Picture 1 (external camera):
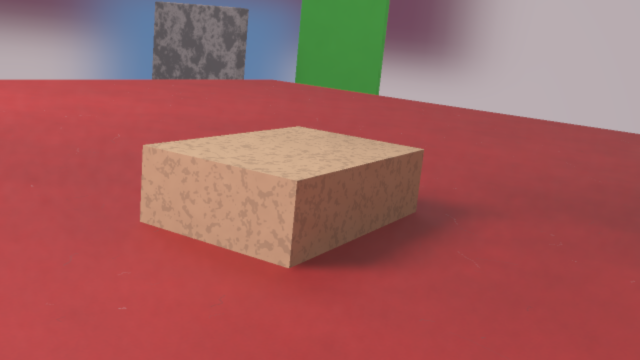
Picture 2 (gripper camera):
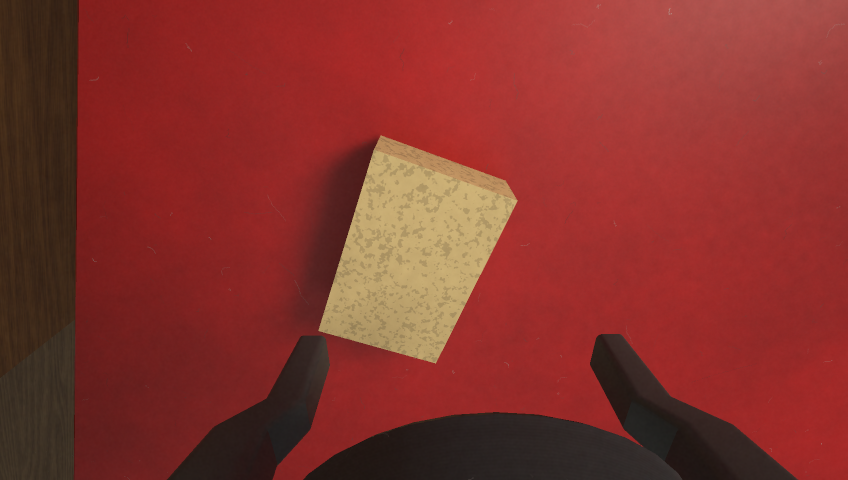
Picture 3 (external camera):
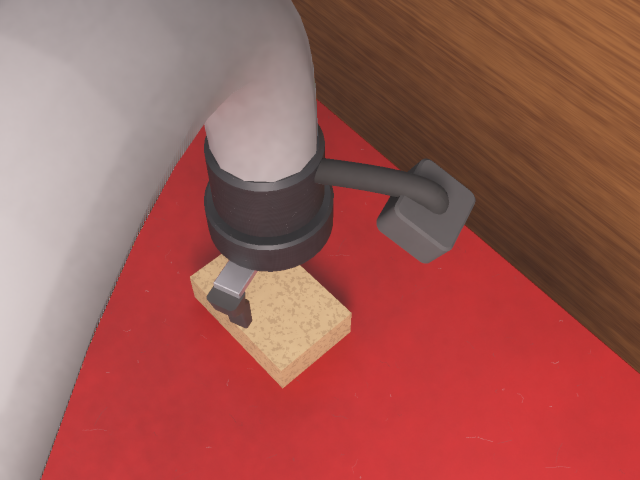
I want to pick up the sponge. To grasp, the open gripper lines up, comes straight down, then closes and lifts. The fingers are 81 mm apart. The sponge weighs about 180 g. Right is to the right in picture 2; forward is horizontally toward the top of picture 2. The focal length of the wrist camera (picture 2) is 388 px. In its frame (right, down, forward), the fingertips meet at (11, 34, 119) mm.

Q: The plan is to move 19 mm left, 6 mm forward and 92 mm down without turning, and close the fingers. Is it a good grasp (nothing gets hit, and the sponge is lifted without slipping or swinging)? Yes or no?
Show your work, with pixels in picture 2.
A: Open fingertips: (329, 215) and (488, 214)
Their height above the table: 17 mm
Way in: a finger hits the sponge at (508, 212).
Answer: No
